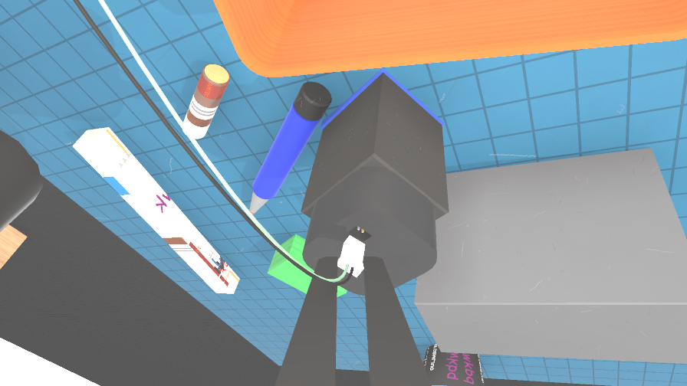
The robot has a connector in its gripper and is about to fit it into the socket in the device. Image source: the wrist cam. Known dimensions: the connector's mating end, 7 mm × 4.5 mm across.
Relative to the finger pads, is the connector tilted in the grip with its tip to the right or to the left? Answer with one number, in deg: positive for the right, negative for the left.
7
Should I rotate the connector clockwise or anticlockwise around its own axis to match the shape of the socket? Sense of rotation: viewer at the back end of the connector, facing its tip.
Clockwise
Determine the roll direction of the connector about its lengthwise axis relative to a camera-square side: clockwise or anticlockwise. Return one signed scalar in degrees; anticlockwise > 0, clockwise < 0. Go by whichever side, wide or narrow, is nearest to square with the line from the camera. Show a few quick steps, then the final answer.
Across its tip, its midline runs from (346, 238) to (362, 248)
Square to the camera, that would run from (345, 241) to (363, 245)
So it's rolled about 23° clockwise
=> -23
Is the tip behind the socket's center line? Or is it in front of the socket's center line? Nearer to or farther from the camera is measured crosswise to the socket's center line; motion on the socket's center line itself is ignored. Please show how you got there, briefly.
Tip at (354, 243), socket at (360, 233)
Gap along the axis ≈ 3.3 mm
Pushed straight in, it lands at (355, 236)
Its miss has a component of 3.5 px away from the viewer
Scale that way ≈ 1.75 px/mm
Offset = 3.5 / 1.75 = 2.0 mm
=> Behind
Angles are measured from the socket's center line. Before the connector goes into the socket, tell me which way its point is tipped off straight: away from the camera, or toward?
Away
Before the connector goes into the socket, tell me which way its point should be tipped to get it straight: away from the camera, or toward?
Toward
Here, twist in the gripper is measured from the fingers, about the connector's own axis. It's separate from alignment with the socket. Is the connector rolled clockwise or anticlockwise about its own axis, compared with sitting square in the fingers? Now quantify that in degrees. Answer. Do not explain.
Clockwise, 32°
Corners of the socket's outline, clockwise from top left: (348, 231), (357, 225), (372, 235), (363, 241)
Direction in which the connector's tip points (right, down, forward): [0.13, -0.42, 0.90]
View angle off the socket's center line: 49°
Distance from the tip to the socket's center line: 2.6 mm
